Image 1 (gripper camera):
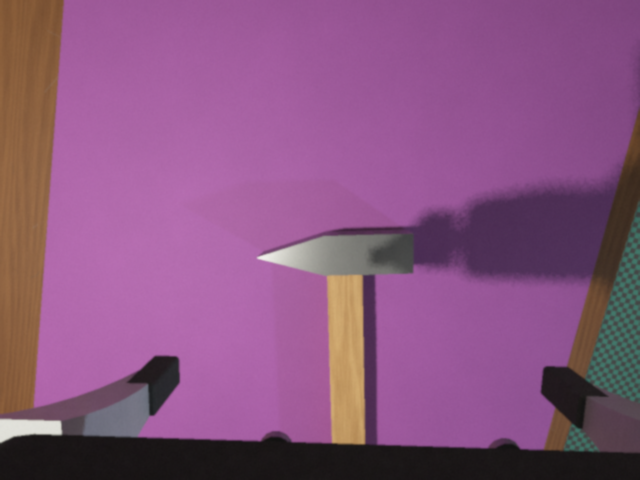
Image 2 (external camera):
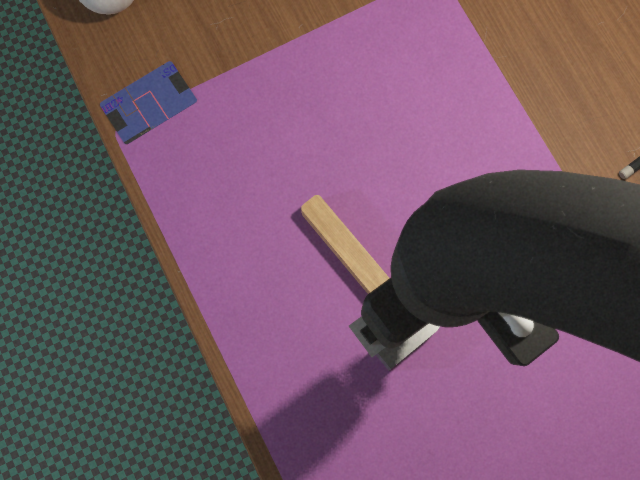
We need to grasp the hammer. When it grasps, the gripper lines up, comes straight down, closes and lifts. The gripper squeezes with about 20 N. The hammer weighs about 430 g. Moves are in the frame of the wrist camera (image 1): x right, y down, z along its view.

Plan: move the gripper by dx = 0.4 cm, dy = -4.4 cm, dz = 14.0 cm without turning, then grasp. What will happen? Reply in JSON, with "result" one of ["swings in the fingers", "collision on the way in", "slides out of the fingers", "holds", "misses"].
{"result": "slides out of the fingers"}

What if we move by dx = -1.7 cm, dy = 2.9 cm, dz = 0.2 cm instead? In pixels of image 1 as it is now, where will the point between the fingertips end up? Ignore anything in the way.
[299, 471]

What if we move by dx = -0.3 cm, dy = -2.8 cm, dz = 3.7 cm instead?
[340, 267]
